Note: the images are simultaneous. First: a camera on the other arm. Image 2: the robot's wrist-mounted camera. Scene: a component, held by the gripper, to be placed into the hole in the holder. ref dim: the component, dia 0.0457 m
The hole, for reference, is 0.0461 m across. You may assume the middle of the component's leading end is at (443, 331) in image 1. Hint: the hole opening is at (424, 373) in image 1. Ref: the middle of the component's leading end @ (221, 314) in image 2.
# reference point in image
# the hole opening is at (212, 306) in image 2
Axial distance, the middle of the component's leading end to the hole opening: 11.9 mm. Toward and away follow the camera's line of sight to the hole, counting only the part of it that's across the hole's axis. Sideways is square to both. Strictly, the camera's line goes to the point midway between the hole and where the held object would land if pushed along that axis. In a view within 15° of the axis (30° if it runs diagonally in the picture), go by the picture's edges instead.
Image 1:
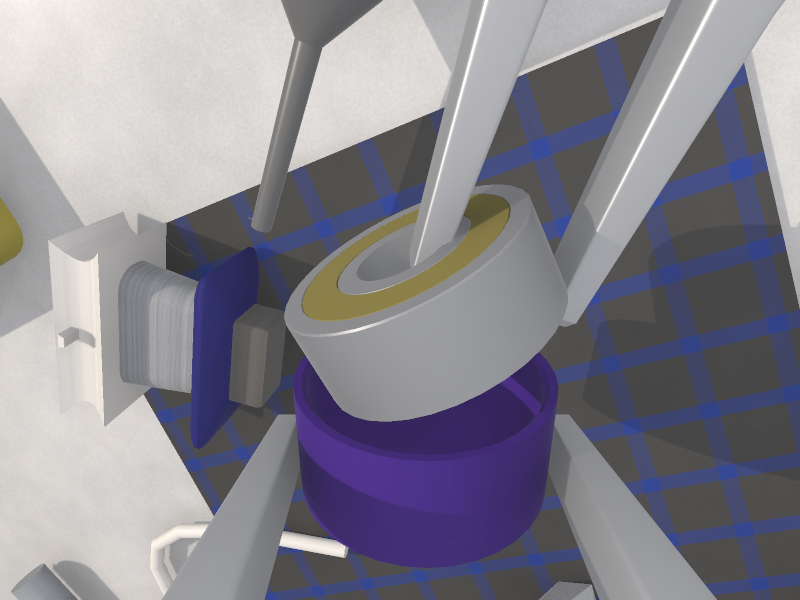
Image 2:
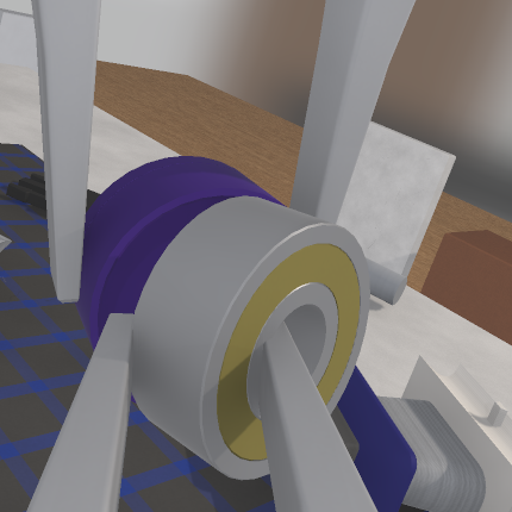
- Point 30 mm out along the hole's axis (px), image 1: (427, 227)
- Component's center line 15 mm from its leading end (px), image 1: (407, 262)
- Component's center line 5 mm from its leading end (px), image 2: (242, 325)
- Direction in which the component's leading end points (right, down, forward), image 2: [-0.68, -0.23, 0.70]
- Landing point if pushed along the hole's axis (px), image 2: (200, 287)
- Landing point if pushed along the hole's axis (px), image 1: (441, 387)

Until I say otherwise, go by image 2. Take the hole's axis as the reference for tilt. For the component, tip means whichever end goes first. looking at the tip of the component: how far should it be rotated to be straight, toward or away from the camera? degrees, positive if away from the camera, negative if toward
+17°

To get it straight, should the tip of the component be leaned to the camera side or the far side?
Lean it 17° to the far side.

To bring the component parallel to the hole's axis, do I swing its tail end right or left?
Left

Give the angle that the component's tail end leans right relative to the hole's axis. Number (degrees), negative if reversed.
20

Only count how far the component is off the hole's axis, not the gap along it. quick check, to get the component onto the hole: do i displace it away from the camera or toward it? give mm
away from the camera, 6 mm

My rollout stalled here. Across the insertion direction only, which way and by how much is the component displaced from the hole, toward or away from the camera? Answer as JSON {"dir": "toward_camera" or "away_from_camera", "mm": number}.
{"dir": "toward_camera", "mm": 6}
